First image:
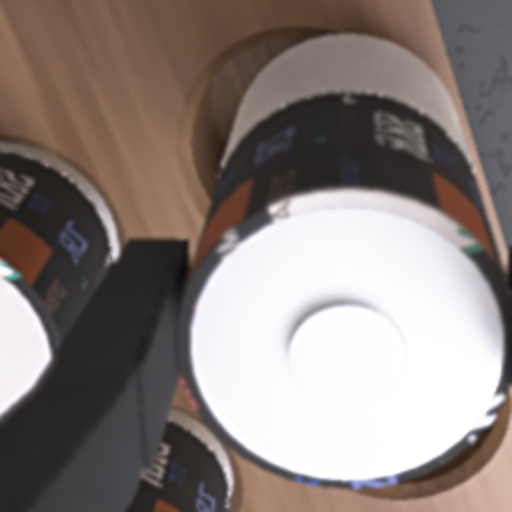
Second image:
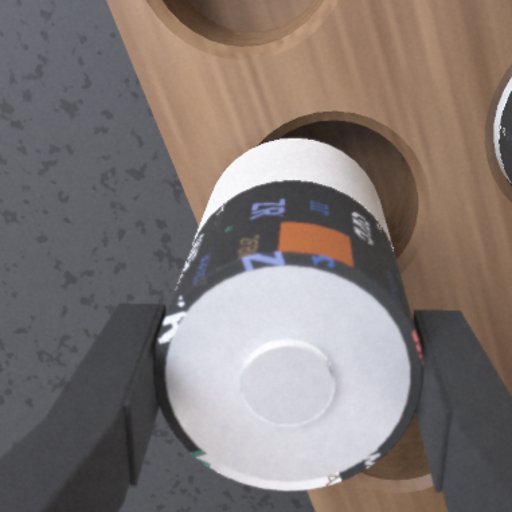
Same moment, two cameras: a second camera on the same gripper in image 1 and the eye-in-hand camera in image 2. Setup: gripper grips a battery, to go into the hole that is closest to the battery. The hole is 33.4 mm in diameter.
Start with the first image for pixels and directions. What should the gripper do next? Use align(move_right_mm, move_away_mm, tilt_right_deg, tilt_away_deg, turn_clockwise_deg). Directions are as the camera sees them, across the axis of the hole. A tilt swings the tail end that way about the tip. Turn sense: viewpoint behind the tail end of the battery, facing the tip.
align(-6.7, 2.5, 0, 0, 0)
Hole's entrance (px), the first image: (300, 151)
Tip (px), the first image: (347, 146)
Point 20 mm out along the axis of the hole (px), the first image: (293, 199)
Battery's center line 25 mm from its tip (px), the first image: (347, 210)
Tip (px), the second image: (294, 226)
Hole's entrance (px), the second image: (331, 212)
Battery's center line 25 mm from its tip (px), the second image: (292, 274)
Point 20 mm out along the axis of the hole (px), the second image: (335, 247)
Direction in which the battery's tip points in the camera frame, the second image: [0.03, -0.45, 0.89]
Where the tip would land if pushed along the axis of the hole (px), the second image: (294, 221)
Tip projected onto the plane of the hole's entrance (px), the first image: (347, 139)
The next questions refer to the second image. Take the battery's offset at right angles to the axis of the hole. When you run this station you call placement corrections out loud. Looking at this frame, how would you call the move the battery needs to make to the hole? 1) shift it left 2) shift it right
2
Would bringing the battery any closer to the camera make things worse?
No
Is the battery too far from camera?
Yes
